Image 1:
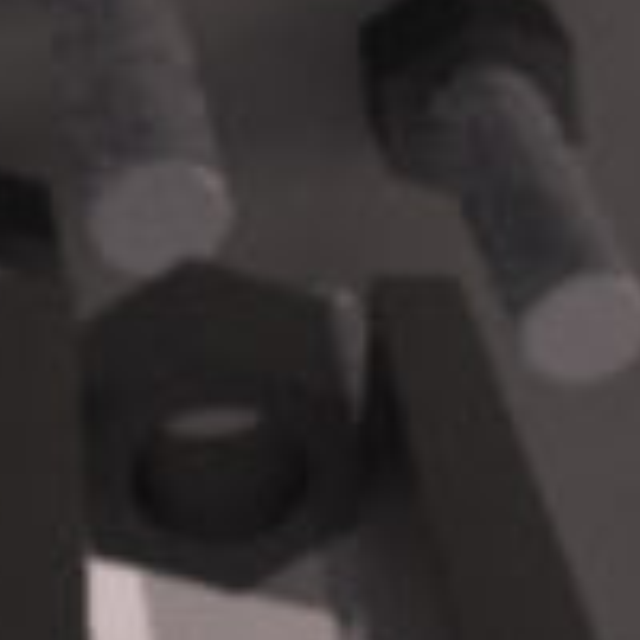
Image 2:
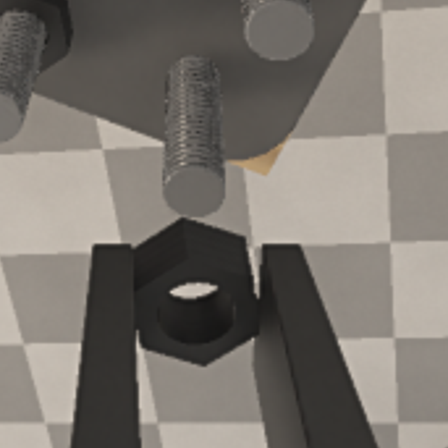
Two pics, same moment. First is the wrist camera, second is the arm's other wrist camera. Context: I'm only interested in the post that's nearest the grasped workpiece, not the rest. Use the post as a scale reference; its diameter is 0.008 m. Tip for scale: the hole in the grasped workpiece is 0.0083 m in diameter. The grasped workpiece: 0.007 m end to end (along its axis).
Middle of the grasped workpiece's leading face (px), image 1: (206, 371)
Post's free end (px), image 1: (160, 222)
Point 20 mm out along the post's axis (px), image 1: (228, 510)
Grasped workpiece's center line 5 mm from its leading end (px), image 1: (216, 448)
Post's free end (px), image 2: (194, 193)
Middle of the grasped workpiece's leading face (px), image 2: (190, 268)
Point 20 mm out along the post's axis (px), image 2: (194, 317)
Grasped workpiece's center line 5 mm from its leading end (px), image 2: (194, 301)
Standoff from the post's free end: 12 mm
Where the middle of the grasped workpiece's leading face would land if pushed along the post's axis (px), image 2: (190, 198)
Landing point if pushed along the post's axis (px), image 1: (167, 210)
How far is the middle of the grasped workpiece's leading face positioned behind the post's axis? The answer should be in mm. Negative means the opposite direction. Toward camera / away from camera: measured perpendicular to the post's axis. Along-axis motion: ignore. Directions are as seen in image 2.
1
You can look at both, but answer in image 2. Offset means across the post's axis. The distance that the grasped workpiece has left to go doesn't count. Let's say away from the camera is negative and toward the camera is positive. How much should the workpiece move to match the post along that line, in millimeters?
+1 mm
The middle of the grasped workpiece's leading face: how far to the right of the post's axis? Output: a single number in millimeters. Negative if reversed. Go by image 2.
0
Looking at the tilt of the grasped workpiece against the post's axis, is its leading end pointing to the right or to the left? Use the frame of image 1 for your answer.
Right
